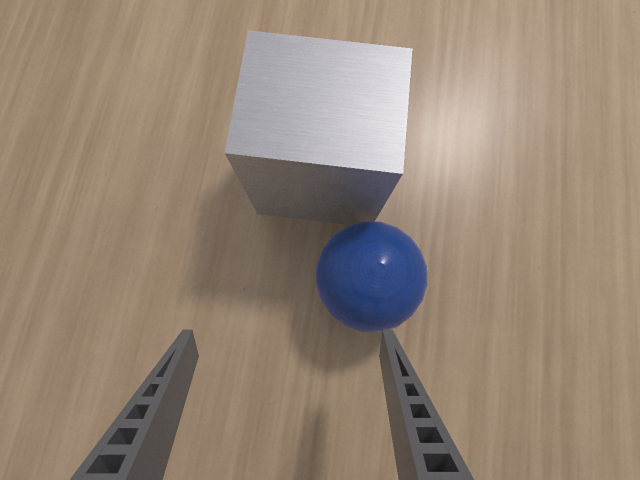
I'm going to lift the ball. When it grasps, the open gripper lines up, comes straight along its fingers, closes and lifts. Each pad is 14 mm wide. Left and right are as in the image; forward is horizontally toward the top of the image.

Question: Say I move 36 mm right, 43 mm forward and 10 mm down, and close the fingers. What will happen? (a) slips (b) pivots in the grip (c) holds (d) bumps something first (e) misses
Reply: a

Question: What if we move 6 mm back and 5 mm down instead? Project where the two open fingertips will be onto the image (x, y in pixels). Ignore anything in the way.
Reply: (198, 358) and (379, 358)

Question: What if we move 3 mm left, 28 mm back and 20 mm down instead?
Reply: (197, 412) and (366, 411)

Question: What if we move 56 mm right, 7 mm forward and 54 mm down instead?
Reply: (338, 323) and (469, 323)

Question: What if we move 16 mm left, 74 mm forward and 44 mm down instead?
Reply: (201, 193) and (331, 193)

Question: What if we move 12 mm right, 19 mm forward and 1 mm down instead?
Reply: (230, 291) and (409, 291)
